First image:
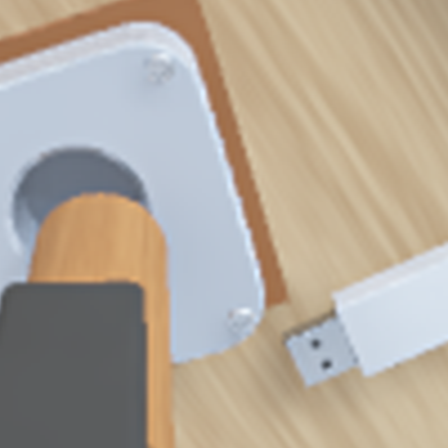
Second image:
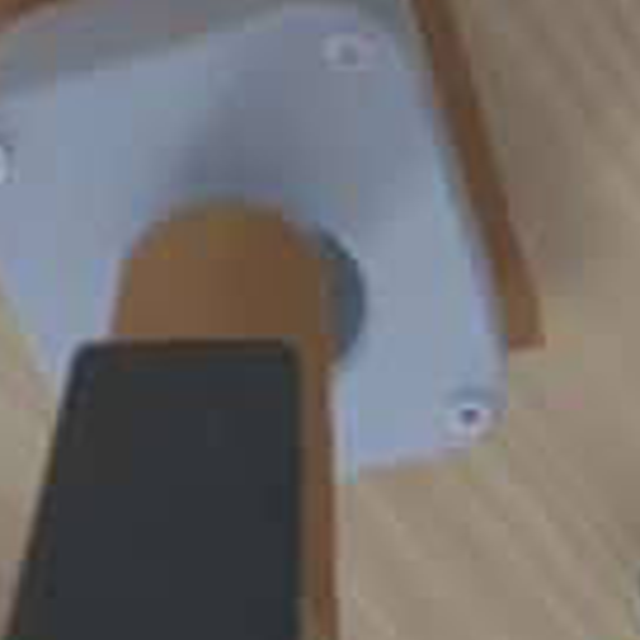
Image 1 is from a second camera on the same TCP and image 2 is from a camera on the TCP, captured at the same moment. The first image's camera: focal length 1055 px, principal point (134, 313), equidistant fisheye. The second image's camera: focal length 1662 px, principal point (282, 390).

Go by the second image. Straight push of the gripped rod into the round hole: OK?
Not yet. Swing the gripped rod's tail end 6° away from the viewer, pivoting on its tip. Move the gripped rod 4.5 mm to the right and 4.6 mm away from the viewer. Then guide it straight in.

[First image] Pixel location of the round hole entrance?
(77, 216)

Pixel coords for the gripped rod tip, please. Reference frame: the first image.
(100, 254)

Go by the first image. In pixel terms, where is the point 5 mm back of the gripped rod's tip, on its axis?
(99, 269)

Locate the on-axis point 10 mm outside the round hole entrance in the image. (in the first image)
(73, 237)

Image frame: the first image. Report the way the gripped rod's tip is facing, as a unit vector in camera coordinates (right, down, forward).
[0.01, -0.51, 0.86]

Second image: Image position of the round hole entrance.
(264, 309)

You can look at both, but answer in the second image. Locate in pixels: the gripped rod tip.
(223, 297)

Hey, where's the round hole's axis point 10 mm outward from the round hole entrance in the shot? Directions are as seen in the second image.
(263, 362)

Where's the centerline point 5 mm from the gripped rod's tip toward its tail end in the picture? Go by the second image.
(221, 320)

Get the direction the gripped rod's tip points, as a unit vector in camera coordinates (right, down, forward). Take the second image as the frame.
[0.01, -0.51, 0.86]

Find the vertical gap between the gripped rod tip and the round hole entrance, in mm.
5.1 mm

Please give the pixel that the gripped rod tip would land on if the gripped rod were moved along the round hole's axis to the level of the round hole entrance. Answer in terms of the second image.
(225, 271)

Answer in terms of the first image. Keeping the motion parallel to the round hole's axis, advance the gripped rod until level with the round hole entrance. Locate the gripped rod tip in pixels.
(102, 243)
